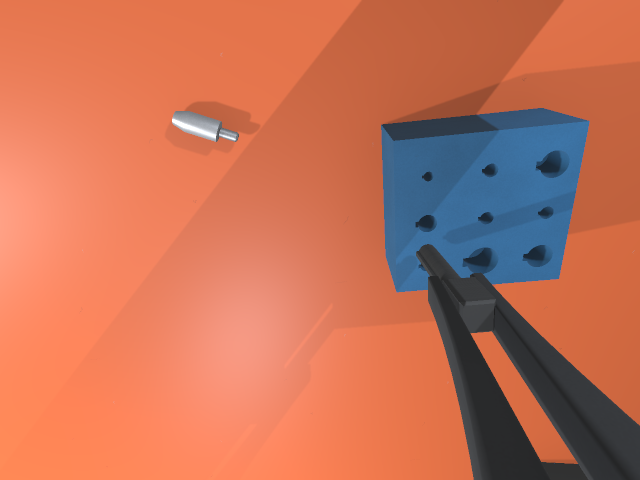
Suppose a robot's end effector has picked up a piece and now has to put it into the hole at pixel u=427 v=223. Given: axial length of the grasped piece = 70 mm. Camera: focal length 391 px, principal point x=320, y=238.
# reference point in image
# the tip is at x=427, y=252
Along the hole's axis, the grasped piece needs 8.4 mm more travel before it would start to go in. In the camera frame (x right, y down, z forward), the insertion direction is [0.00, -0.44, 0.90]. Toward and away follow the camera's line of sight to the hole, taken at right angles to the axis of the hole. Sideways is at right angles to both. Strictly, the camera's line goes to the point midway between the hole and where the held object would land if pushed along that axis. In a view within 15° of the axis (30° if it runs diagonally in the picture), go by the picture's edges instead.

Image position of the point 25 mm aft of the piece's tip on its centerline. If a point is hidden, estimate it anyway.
x=441, y=270

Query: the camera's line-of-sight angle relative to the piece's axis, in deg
24

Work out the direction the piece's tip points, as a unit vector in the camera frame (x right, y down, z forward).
[0.00, -0.30, 0.95]

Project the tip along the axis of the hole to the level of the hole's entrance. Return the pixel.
x=423, y=244

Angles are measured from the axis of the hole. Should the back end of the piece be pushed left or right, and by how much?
Left, 5°

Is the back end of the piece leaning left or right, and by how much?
Right, 5°

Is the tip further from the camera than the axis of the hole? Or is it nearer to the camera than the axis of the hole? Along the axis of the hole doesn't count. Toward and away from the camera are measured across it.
Further

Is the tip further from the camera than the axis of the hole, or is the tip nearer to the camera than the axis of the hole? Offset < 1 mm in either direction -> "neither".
Further

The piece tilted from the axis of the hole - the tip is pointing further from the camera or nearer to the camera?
Further

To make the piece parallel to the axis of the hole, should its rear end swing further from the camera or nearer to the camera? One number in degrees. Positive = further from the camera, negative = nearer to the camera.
7
